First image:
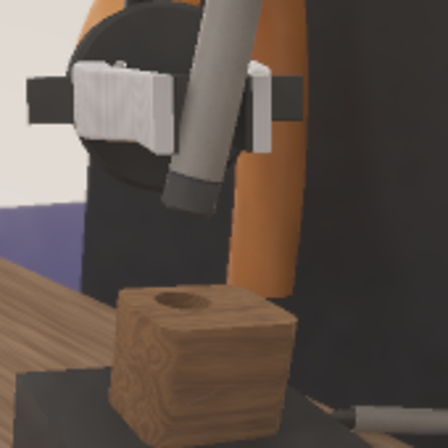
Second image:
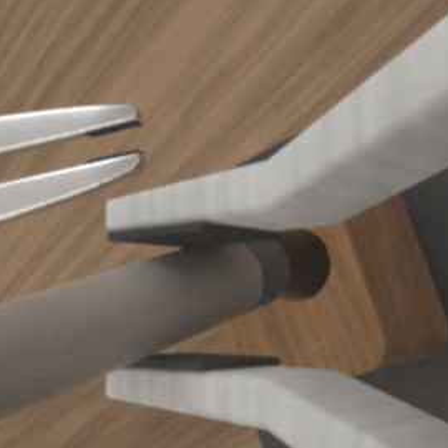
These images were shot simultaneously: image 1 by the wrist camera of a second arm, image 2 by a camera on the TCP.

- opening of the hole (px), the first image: (183, 300)
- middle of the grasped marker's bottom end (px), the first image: (187, 210)
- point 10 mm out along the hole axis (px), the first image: (186, 266)
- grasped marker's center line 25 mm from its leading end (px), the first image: (207, 124)
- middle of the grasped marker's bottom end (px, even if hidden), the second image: (255, 266)
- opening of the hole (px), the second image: (294, 264)
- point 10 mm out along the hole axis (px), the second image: (270, 266)
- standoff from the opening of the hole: 25.0 mm
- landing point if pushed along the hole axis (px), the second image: (319, 262)
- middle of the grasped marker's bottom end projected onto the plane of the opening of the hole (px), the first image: (179, 294)

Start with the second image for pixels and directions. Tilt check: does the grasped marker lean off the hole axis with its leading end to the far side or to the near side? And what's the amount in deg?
0 degrees

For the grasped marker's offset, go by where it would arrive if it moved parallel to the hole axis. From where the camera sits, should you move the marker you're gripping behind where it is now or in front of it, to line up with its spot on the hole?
Behind

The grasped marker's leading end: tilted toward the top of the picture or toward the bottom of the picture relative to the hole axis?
up

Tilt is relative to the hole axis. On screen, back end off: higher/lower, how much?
Lower, 9°

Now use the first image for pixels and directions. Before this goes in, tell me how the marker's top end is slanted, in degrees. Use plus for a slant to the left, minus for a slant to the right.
-9°

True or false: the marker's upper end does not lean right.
false
